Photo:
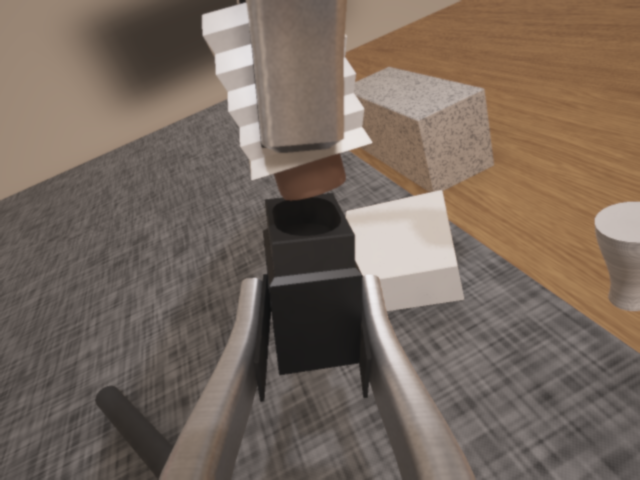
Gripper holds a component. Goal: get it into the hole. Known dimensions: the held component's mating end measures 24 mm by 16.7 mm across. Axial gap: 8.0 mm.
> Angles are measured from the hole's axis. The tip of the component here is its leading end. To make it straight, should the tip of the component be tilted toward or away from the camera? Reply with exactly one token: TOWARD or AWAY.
AWAY
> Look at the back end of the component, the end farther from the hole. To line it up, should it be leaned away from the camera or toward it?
Toward it
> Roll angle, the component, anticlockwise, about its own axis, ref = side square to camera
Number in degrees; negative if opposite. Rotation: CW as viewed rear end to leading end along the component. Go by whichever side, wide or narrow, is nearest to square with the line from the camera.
+6
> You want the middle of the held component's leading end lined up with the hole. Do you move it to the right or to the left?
Left
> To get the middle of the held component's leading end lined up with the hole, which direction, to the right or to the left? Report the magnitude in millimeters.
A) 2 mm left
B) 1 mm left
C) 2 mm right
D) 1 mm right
A
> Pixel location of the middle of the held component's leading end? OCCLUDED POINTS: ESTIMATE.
(312, 186)
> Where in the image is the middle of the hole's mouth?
(305, 214)
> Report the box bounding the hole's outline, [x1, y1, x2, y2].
[272, 197, 340, 235]
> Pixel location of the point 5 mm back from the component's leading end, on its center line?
(306, 167)
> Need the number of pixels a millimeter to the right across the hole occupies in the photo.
3.8
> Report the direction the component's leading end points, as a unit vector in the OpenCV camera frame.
[0.27, 0.91, 0.32]
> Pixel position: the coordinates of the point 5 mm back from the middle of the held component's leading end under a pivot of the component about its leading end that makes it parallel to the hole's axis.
(311, 167)
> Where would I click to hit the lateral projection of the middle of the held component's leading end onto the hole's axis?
(304, 185)
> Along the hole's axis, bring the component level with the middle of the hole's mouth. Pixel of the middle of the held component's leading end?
(313, 215)
